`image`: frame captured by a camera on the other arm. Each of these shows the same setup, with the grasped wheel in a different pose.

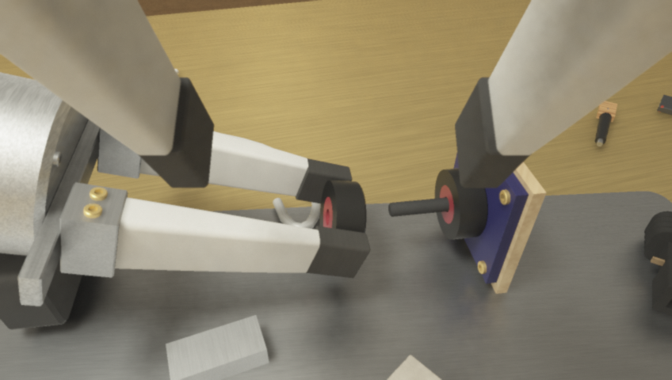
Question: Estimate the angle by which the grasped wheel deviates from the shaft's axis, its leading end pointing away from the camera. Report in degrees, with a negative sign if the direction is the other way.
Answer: 8
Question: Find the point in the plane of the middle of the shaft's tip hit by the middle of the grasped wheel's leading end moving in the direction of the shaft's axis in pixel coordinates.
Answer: (391,214)
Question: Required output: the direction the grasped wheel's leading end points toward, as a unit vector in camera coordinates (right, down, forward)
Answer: [0.97, 0.04, 0.24]

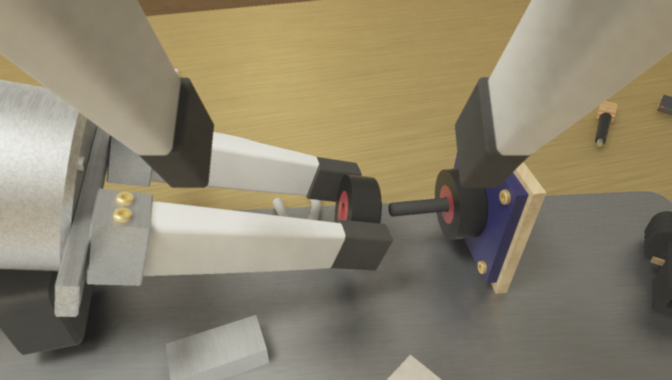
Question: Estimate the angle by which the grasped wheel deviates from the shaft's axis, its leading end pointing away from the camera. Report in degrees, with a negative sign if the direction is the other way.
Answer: 7
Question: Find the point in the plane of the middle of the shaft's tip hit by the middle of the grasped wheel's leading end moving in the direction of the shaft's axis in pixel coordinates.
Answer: (390,211)
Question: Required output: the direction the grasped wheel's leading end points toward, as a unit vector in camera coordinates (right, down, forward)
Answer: [0.97, 0.09, 0.21]

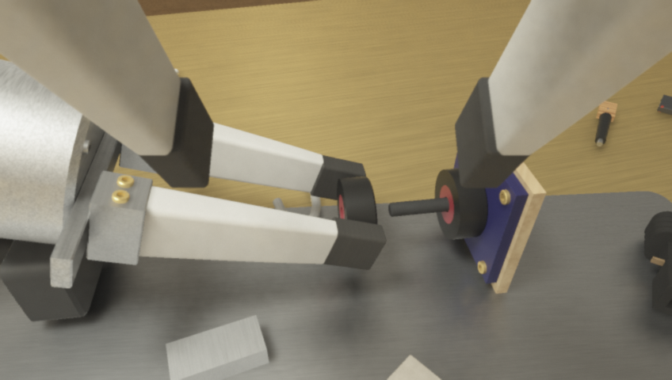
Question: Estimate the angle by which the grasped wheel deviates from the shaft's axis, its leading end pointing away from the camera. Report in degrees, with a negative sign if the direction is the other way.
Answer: 0
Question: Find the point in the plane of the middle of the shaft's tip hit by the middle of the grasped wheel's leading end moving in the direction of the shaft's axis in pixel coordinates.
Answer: (389,209)
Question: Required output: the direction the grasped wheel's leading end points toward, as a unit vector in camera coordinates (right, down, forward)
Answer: [0.99, -0.09, 0.11]

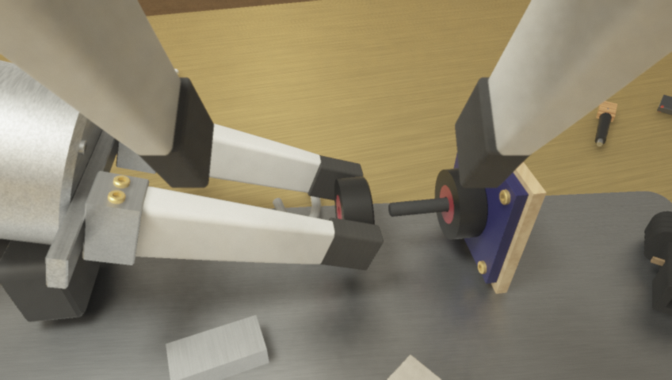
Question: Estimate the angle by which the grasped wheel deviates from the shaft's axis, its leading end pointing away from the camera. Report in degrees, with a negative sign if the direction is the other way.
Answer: 0
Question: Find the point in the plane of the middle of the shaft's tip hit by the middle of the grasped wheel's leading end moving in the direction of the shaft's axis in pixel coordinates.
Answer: (389,209)
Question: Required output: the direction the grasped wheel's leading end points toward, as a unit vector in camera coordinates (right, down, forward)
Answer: [0.99, -0.09, 0.11]

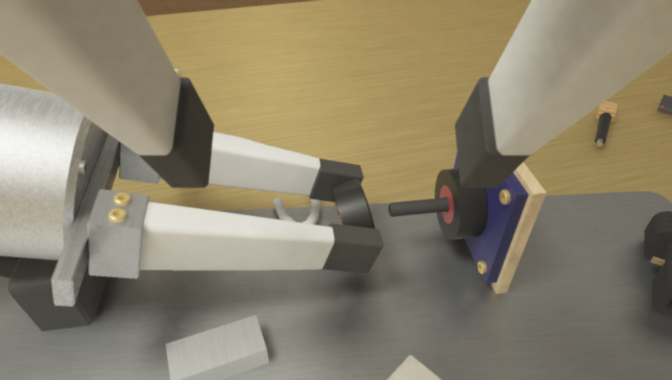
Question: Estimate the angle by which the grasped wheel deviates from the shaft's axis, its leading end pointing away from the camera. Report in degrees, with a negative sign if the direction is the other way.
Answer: -5
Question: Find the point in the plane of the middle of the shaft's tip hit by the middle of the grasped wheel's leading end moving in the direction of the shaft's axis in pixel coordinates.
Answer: (388,210)
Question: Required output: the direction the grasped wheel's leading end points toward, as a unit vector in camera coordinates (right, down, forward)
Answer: [0.96, -0.28, 0.03]

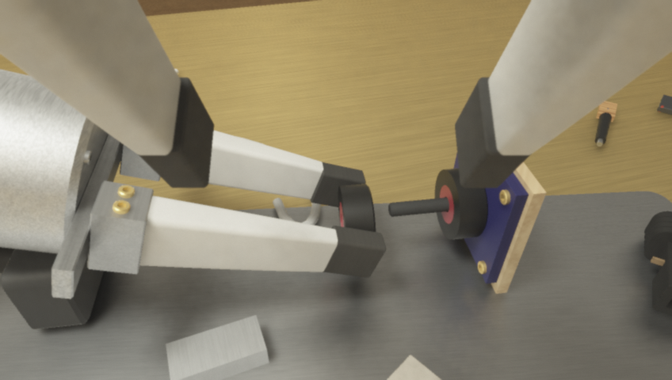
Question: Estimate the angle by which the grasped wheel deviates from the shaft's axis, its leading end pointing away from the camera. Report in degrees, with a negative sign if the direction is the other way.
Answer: -2
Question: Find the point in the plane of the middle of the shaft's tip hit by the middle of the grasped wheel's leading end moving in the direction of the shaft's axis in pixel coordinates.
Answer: (390,217)
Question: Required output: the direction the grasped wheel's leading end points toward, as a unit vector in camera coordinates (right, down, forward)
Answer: [0.99, -0.08, 0.07]

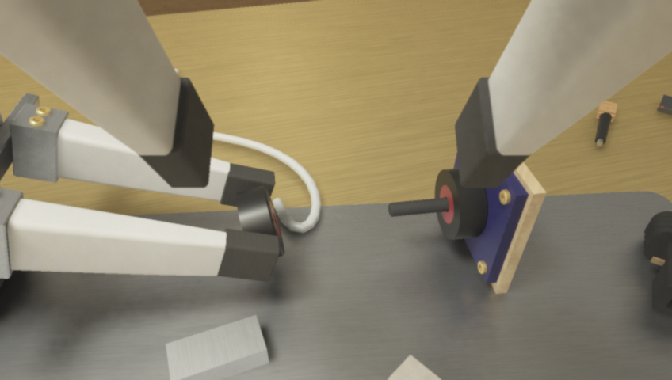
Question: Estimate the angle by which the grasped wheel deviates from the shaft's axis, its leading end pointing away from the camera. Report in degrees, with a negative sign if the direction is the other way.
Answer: -2
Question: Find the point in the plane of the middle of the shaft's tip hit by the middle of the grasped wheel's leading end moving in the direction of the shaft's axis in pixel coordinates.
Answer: (388,209)
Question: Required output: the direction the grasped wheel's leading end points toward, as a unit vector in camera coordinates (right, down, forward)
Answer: [0.96, -0.27, 0.08]
